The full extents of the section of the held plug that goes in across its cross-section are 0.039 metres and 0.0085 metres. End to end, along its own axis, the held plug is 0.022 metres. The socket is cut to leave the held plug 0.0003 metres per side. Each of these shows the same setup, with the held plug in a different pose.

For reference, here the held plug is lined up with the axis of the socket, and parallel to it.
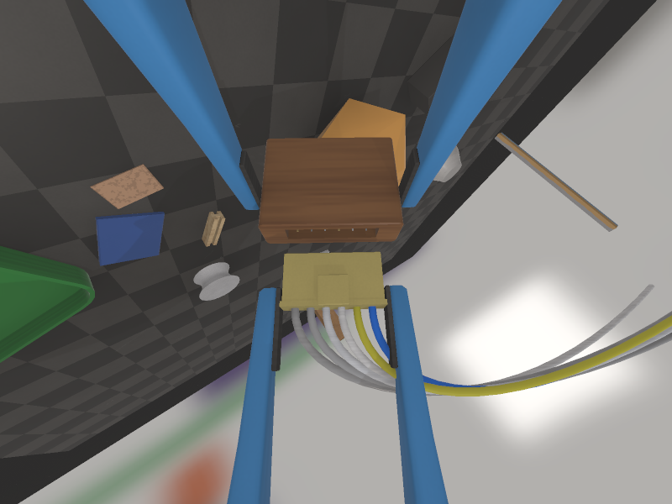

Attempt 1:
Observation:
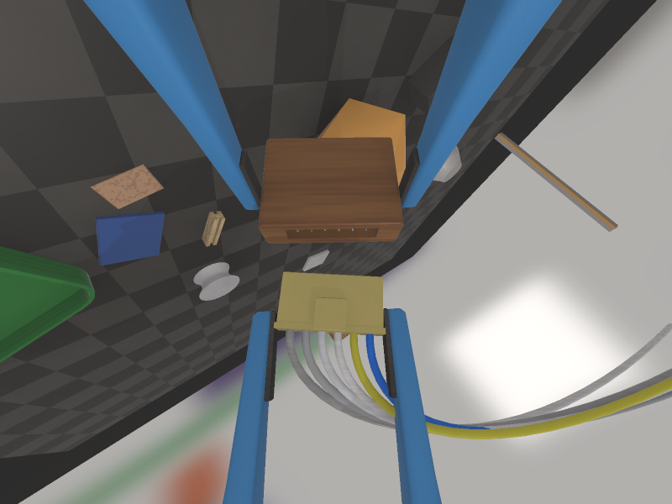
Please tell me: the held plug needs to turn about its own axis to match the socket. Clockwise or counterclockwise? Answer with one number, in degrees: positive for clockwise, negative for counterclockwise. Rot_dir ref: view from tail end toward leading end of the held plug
0
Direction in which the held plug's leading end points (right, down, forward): [0.05, -0.92, 0.38]
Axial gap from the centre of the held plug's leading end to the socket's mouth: 19.7 mm

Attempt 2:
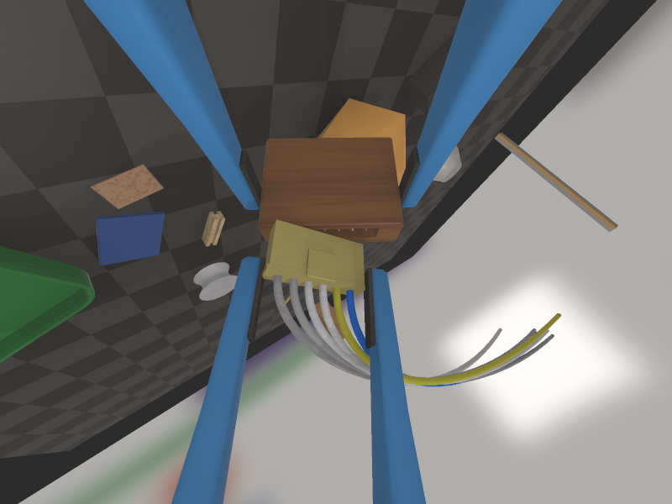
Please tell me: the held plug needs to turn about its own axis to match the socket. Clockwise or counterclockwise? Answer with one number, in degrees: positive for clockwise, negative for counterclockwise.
-26
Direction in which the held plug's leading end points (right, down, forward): [0.02, -0.87, 0.49]
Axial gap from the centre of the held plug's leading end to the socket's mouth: 2.3 mm

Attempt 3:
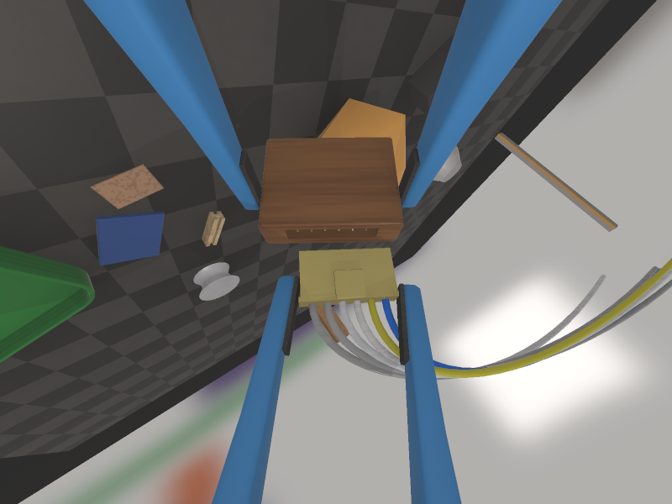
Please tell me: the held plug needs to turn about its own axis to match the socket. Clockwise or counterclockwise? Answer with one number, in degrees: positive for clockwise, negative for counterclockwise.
-6
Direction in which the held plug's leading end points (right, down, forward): [-0.09, -0.92, 0.39]
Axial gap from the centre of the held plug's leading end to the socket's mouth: 7.6 mm

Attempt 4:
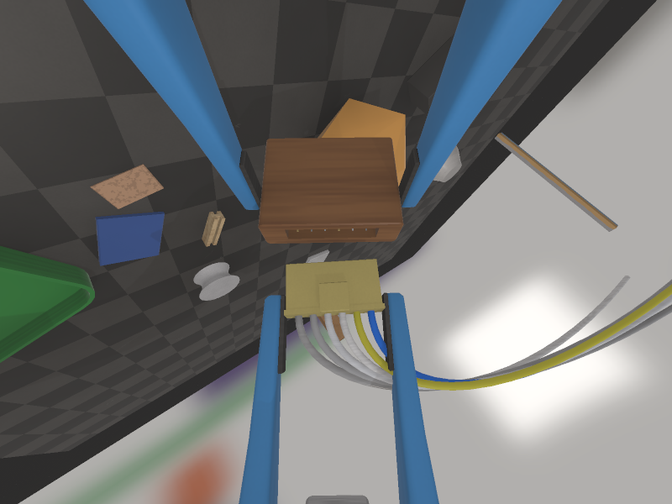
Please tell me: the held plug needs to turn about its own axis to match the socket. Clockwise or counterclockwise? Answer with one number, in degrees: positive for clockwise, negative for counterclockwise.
-1
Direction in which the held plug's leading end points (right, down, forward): [-0.07, -0.92, 0.38]
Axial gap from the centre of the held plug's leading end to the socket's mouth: 11.5 mm

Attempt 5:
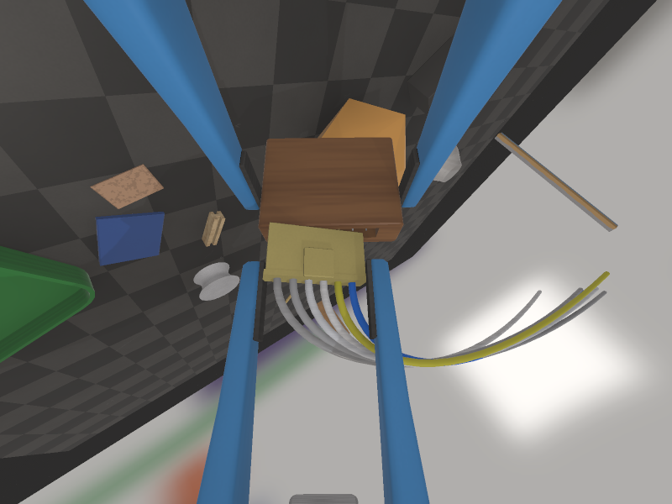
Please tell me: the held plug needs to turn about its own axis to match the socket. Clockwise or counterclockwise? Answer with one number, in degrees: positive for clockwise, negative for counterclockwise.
-16
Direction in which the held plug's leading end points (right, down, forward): [-0.02, -0.93, 0.38]
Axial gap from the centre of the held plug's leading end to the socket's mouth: 0.4 mm
